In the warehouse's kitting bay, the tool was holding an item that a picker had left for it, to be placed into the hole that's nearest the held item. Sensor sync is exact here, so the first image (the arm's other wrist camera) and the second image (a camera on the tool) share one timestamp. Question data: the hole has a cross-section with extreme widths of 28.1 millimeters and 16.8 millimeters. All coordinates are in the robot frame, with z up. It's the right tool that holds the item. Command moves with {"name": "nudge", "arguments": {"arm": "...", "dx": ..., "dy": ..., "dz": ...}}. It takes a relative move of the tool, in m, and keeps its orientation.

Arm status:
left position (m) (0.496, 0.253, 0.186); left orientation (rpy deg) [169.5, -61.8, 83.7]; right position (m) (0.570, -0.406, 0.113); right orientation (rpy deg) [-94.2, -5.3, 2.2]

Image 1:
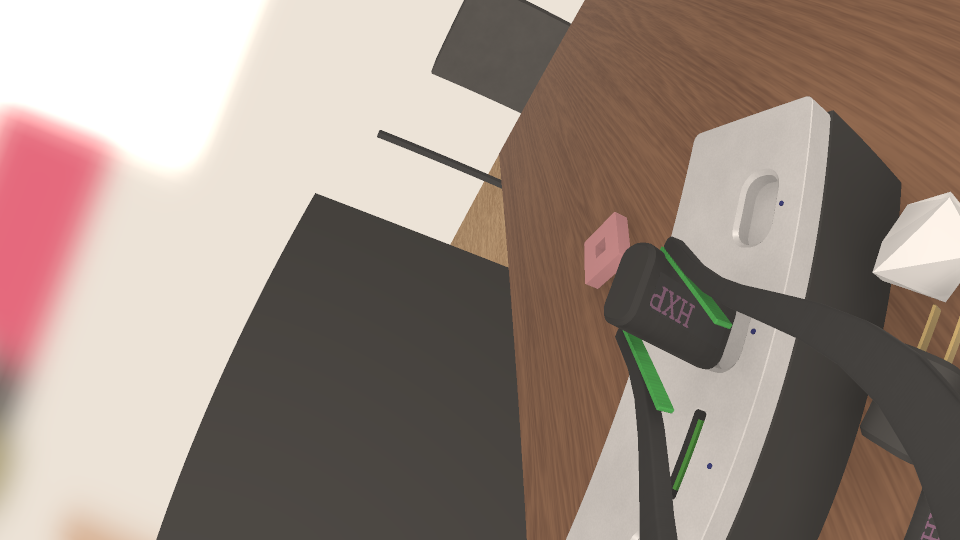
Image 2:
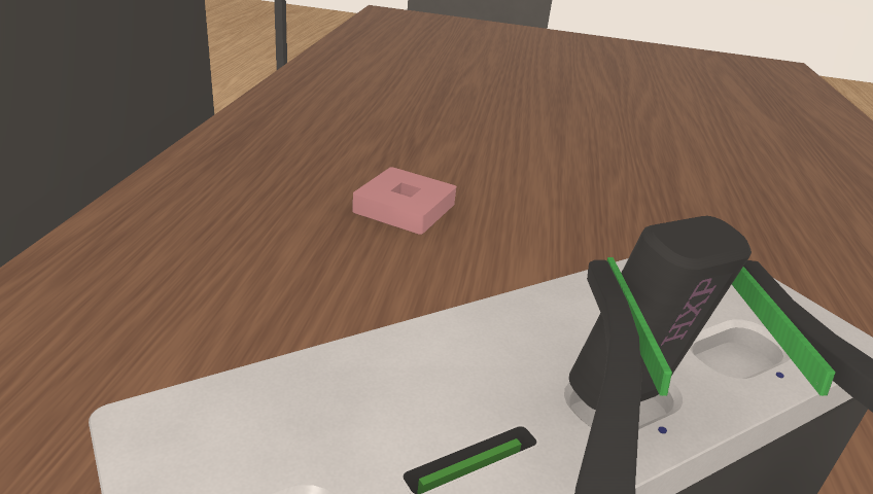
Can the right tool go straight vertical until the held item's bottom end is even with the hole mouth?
{"name": "nudge", "arguments": {"arm": "right", "dx": 0.000, "dy": 0.000, "dz": -0.004}}
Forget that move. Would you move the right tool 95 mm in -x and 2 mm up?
{"name": "nudge", "arguments": {"arm": "right", "dx": -0.095, "dy": 0.000, "dz": 0.002}}
